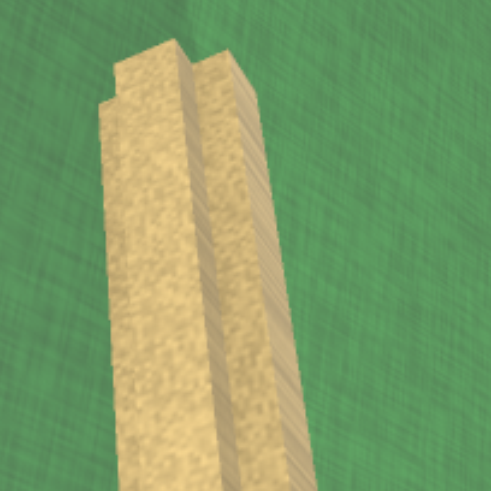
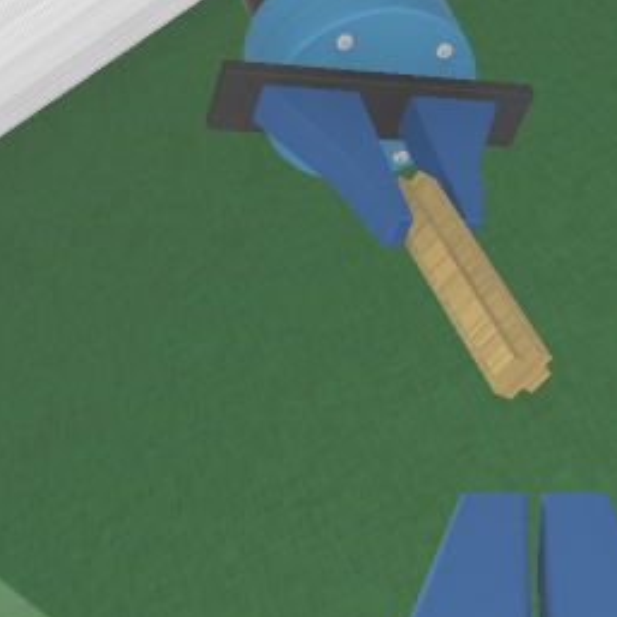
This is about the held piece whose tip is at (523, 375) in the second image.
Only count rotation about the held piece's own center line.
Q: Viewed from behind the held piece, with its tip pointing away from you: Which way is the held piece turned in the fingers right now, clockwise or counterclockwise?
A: Counterclockwise
